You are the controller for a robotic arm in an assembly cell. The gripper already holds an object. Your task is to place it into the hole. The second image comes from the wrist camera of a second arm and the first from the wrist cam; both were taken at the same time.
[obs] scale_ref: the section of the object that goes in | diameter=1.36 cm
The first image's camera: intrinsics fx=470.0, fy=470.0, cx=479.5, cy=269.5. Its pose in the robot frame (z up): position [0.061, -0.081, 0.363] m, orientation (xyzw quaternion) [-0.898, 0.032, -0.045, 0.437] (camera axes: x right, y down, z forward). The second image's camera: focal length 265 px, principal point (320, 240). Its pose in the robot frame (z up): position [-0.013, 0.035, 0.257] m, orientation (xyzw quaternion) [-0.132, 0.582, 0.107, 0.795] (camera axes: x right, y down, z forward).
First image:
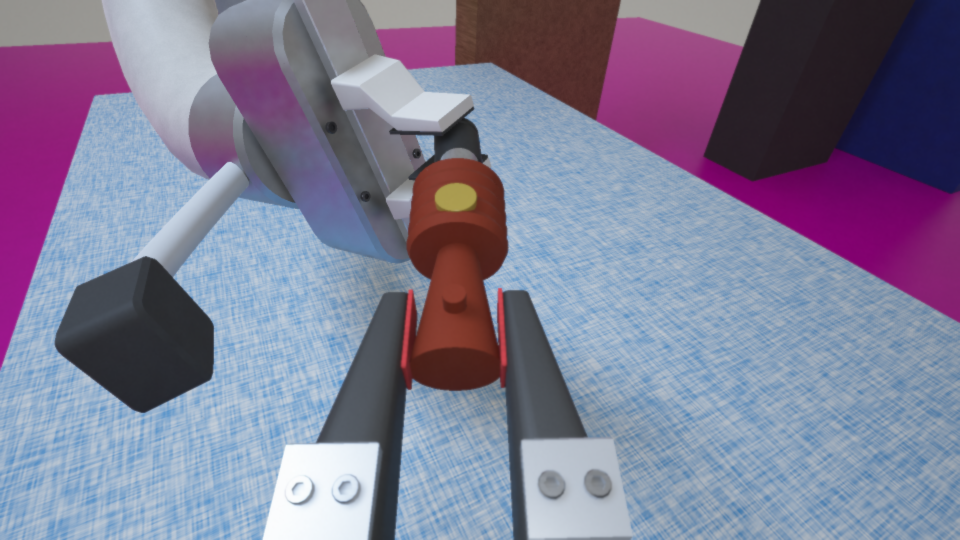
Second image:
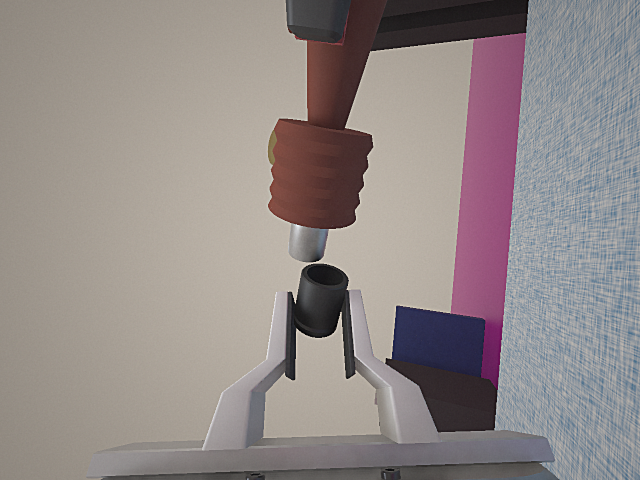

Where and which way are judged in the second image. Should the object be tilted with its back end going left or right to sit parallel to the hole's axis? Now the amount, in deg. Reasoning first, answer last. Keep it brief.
Leading end at (305, 253)
50 mm back along its center line: (329, 104)
If it were straight, that would be at (332, 105)
The difference has a component of 2.9 px left
At about 3.39 px/mm, that's 2.9 / 3.39 = 0.9 mm
Its back end leans asin(0.9 / 50) = 1° that way, so its leading end points right
So: right, 1 deg
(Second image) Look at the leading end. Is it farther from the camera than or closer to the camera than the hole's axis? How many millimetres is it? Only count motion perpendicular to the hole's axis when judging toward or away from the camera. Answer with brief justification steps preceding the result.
The second image: leading end at (305, 253), hole at (325, 274)
The first image: leading end at (459, 163), hole at (459, 171)
Let g be the gap along the axis, d the offset away from the second image's camera, and s the offset to the right in the second image
s ≈ -8.8 mm
In the second image it looks 6.3 mm out along the axis: 0.87 g + 0.5 d + 0.03 s = 6.3
In the first image it looks 0.2 mm across the axis (right is positive): 0.99 d + 0.12 s = 0.2
Solving: g = 6.8 mm, d = 1.3 mm
So: farther, 1.3 mm
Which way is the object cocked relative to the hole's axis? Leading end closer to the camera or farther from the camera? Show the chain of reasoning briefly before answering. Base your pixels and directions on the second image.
If it were straight, the object would be seen about 64° from end-on
It's seen about 60° from end-on
Its back end leans 64 - 60 = 4° closer to the camera, so its leading end points farther from the camera
So: farther
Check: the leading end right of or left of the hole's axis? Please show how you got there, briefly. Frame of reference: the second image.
Leading end at (305, 253), hole at (325, 274)
Gap along the axis ≈ 6.8 mm
Pushed straight in, it lands at (303, 268)
Its miss has a component of 23.2 px left
Scale that way ≈ 2.62 px/mm
Offset = 23.2 / 2.62 = 8.9 mm
So: left
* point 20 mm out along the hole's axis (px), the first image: (462, 207)
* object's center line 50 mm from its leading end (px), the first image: (457, 271)
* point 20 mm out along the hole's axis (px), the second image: (336, 226)
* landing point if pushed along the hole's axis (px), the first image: (458, 151)
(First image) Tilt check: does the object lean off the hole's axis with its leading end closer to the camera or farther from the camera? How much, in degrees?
farther, 1 deg
